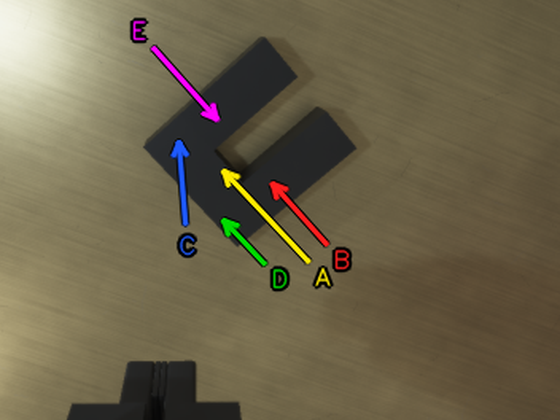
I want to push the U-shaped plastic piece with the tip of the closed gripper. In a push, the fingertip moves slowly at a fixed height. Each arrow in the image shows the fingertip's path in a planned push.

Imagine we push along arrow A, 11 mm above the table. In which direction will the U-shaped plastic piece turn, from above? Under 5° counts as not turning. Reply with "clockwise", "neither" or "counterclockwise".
clockwise
